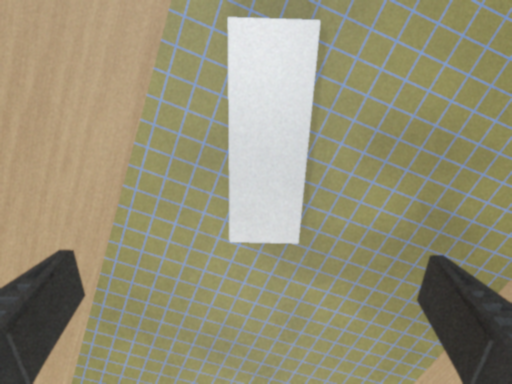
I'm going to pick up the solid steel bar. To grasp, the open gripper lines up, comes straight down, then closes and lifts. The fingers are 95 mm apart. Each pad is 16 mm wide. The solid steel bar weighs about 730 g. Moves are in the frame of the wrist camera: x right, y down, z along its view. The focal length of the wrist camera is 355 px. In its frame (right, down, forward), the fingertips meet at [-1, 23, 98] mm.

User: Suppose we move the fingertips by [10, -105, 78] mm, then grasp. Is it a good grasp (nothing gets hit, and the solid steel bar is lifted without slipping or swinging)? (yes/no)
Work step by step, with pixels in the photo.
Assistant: Open fingertips: [177, 25] and [368, 29]
Their height above the table: 7 mm
Way in: clear.
The fingers overlap it by 10 mm from their tips.
Width at the pads: 42 mm
Once gripped, the pads press on it head-on.
Weight: about 730 g
Center of mass: [267, 142], 59 mm horizontally from the middle of where it's gripped
That's more twist than the pads can resist.
Answer: no

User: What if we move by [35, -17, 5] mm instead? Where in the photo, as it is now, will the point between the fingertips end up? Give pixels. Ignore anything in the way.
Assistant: [370, 212]

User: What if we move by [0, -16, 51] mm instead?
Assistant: [253, 208]
